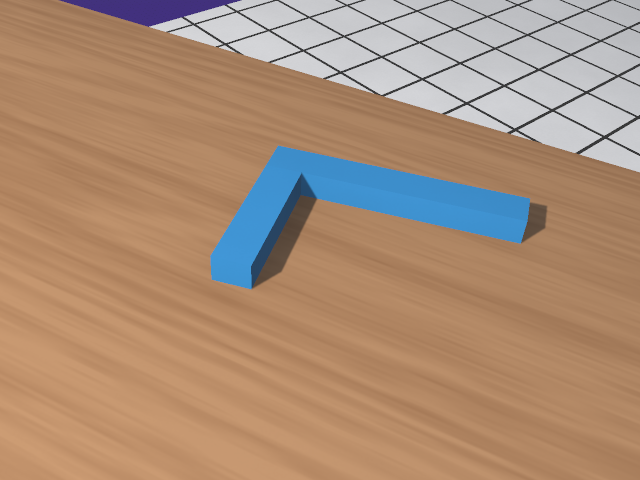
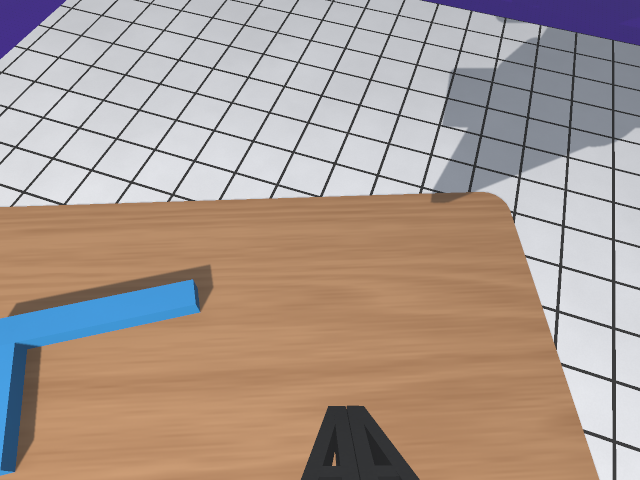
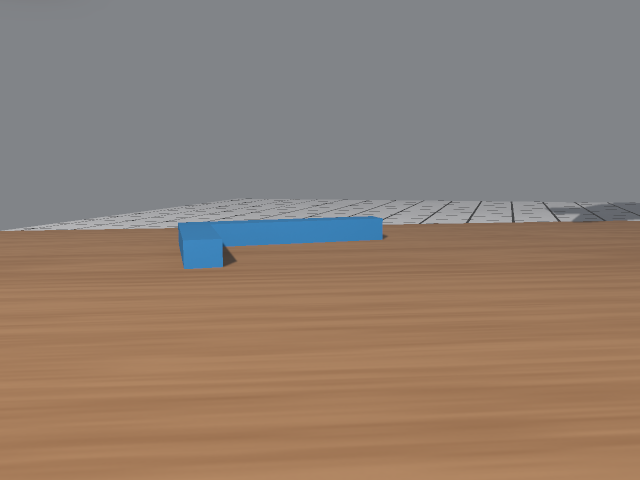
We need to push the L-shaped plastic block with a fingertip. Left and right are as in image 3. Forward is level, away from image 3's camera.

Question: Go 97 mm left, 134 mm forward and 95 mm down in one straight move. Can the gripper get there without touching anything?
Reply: Yes
